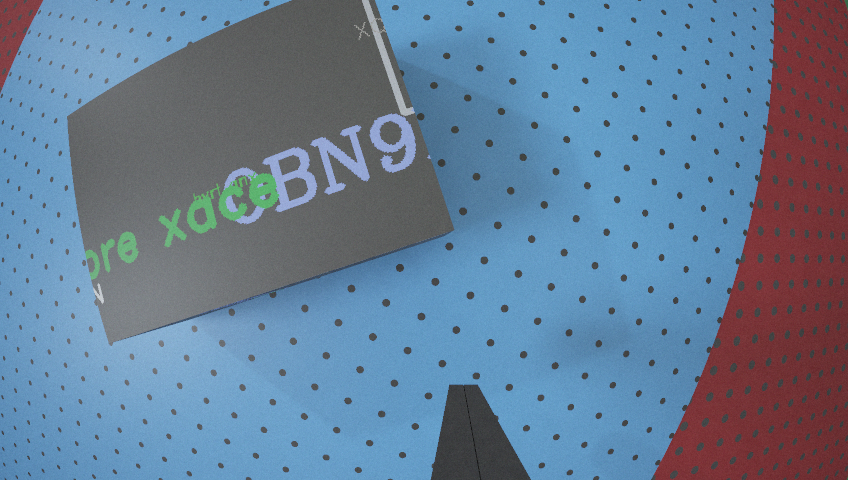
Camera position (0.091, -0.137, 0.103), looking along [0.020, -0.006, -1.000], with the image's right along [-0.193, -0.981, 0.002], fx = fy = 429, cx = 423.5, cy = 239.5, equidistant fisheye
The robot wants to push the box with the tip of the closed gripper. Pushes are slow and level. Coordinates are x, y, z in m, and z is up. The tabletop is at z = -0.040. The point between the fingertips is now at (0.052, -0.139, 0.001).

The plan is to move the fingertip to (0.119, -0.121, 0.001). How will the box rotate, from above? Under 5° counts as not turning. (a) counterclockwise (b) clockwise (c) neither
a
